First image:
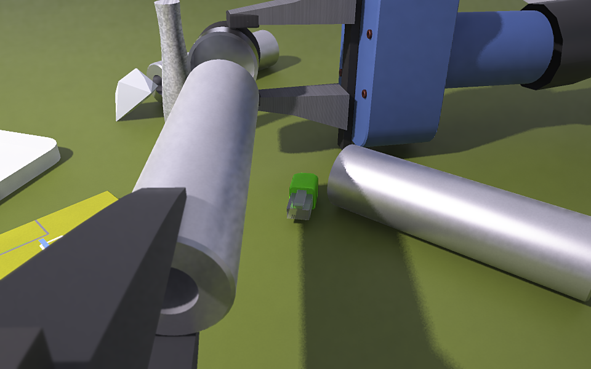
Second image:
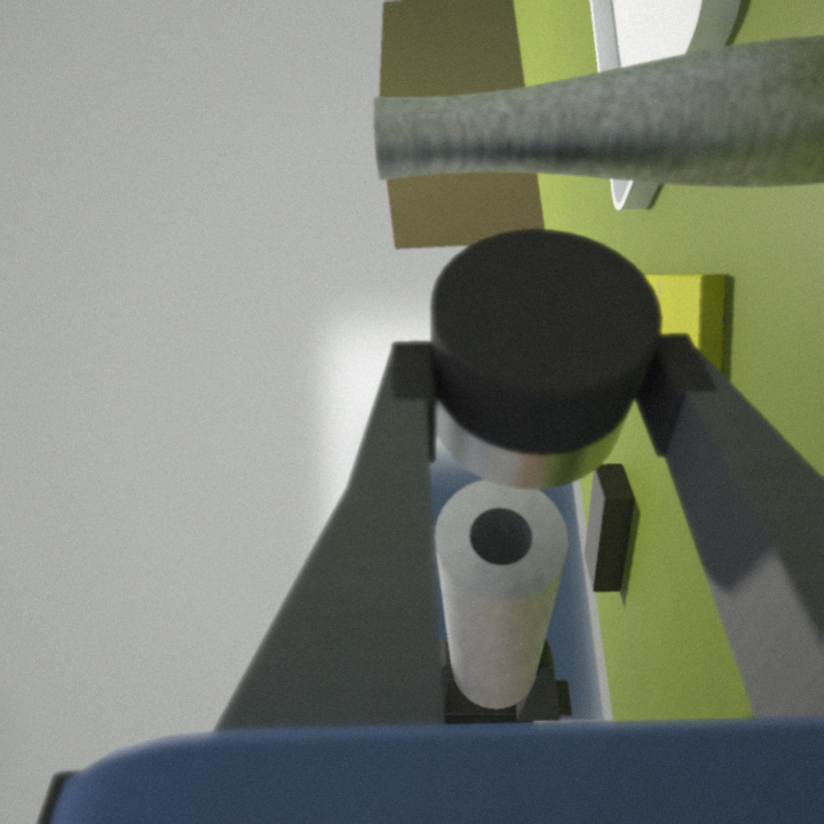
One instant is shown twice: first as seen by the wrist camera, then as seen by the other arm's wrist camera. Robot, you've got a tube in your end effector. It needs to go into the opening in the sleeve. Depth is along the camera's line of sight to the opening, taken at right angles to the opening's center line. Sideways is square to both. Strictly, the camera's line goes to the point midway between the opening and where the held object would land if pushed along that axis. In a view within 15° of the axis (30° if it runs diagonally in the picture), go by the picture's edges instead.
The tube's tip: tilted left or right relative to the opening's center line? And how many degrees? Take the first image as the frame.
1 degree left

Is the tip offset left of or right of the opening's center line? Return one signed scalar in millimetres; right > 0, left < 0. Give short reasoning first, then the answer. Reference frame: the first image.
Tip at (221, 96), opening at (222, 67)
Gap along the axis ≈ 50.5 mm
Pushed straight in, it lands at (232, 65)
Its miss has a component of 8.6 px right
Scale that way ≈ 1.88 px/mm
Offset = 8.6 / 1.88 = 4.6 mm
So: 4.6

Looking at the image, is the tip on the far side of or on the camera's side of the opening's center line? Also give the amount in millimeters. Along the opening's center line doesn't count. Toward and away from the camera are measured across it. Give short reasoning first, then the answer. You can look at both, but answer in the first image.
The first image: tip at (221, 96), opening at (222, 67)
The second image: tip at (500, 535), opening at (524, 405)
Let g be the gap along the axis, d the offset away from the first image's camera, and s the offset to the right in the first image
s ≈ 4.6 mm
In the first image it looks 11.8 mm out along the axis: 0.3 g + 0.95 d - 0.03 s = 11.8
In the second image it looks 34.3 mm out along the axis: 0.59 g - 0.51 d + 0.63 s = 34.3
Solving: g = 50.3 mm, d = -3.3 mm
So: 3.3 mm to the camera's side

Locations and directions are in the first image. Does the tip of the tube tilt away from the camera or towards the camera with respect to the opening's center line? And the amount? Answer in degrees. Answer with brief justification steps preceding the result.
Tip at (221, 96)
50 mm back along its center line: (206, 148)
If it were straight, that would be at (205, 140)
The difference has a component of 6.9 px away from the camera
At about 2.44 px/mm, that's 6.9 / 2.44 = 2.8 mm
Its rear end leans asin(2.8 / 50) = 3° that way, so its tip points towards the camera
So: 3 degrees towards

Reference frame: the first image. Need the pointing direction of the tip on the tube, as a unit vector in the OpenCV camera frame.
[-0.01, -0.54, 0.84]

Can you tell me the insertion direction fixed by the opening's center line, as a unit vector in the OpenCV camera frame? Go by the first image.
[-0.01, -0.48, 0.88]

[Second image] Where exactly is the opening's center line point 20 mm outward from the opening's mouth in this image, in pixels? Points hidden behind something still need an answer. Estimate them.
(514, 456)

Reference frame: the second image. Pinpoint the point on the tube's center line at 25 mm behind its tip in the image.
(498, 572)

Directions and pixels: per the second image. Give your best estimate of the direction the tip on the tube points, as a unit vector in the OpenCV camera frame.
[-0.09, -0.58, -0.81]

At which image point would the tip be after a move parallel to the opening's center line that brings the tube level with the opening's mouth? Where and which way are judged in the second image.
(522, 428)
